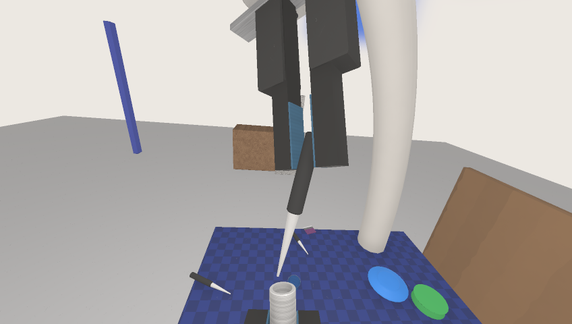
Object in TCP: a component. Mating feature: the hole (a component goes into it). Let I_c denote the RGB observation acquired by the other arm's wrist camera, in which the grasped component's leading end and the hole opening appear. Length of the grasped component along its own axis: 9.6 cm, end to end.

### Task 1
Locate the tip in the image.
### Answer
[277, 276]
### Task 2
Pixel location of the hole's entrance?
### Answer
[282, 287]
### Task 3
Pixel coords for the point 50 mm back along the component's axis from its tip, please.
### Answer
[296, 203]
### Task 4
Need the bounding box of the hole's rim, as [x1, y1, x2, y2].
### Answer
[272, 282, 292, 293]
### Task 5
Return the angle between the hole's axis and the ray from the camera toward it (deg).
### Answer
64°
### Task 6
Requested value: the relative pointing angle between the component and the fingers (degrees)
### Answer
19°
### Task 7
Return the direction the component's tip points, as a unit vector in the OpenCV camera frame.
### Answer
[-0.24, 0.97, 0.06]
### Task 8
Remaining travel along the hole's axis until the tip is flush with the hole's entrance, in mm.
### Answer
9 mm
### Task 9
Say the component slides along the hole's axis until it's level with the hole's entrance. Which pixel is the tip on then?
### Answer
[278, 291]
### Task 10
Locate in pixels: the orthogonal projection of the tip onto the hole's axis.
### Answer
[282, 273]
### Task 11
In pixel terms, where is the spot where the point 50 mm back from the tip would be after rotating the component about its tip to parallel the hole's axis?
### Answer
[276, 198]
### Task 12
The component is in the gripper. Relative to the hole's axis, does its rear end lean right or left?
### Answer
Right
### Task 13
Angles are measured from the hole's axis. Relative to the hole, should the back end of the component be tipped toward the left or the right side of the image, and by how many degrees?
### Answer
Toward the left side, 15 degrees
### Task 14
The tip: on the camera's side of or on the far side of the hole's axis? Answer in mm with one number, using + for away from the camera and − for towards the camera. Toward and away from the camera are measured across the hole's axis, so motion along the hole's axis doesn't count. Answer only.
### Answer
-4
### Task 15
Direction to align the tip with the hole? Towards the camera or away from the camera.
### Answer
Away
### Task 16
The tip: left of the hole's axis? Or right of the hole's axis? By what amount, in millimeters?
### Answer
Left, 3 mm
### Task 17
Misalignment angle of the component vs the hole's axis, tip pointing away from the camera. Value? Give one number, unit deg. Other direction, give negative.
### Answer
+11
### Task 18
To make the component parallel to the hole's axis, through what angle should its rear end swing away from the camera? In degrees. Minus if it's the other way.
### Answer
+11
